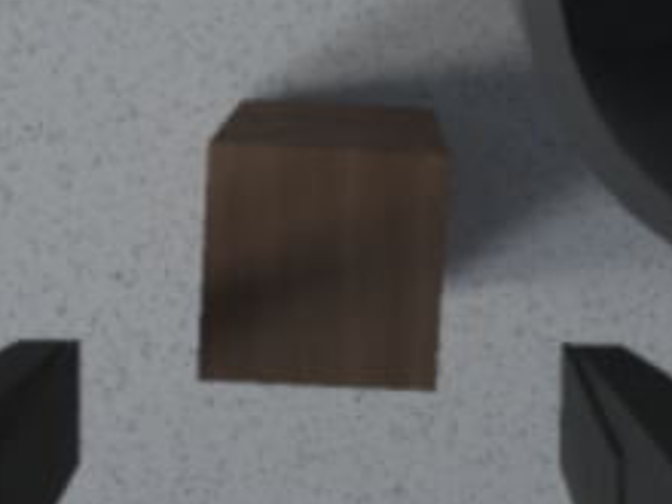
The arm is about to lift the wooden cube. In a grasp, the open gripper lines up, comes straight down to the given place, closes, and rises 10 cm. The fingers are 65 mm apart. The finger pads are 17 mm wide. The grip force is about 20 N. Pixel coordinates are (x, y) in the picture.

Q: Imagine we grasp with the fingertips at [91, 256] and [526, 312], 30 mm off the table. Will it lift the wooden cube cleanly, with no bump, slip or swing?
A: Yes.
